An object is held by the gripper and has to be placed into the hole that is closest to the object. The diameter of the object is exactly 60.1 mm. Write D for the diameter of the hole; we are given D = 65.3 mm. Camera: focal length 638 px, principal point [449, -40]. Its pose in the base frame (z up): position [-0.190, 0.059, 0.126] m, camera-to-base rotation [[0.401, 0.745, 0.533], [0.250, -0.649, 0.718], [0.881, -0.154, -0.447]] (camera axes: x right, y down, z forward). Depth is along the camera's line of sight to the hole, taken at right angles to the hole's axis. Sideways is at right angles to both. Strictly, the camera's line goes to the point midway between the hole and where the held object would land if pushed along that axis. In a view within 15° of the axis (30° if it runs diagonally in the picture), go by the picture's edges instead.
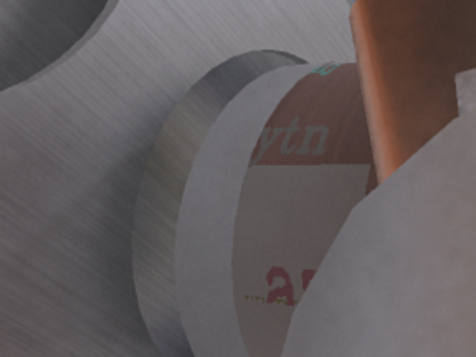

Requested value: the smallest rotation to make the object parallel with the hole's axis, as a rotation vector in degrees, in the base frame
[0, 0, 0]
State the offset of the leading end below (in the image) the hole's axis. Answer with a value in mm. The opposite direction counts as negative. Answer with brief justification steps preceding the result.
Leading end at [294, 218], hole at [271, 205]
Gap along the axis ≈ 9.3 mm
Pushed straight in, it lands at [259, 216]
Its miss has a component of 12.2 px down in the image
Scale that way ≈ 5.21 px/mm
Offset = 12.2 / 5.21 = 2.3 mm
=> 2.3
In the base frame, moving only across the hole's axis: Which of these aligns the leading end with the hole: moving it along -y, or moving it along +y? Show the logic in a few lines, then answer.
Move down in the image ≈ -2.3 mm, along [0.48, -0.88, 0.00]
Move farther from the camera ≈ 3.1 mm, along [0.88, 0.48, 0.00]
y: -2.3 × -0.88 + 3.1 × 0.48 = 3.5 mm
=> +y
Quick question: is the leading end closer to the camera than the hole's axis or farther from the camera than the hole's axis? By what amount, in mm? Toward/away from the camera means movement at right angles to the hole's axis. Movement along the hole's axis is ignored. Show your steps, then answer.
Leading end at [294, 218], hole at [271, 205]
Gap along the axis ≈ 9.3 mm
Pushed straight in, it lands at [259, 216]
Its miss has a component of 10.7 px closer to the camera
Scale that way ≈ 3.4 px/mm
Offset = 10.7 / 3.4 = 3.1 mm
=> closer, 3.1 mm
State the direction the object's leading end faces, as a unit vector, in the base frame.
[-0.01, 0.00, -1.00]
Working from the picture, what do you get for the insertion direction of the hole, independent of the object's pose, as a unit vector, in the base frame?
[0.00, 0.00, -1.00]
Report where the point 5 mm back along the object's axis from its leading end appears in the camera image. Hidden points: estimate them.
[314, 218]
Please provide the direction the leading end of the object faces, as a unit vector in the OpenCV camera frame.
[-0.88, 0.15, 0.44]
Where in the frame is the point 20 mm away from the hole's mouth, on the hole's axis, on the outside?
[348, 206]
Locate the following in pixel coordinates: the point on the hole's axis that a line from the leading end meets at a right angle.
[305, 205]
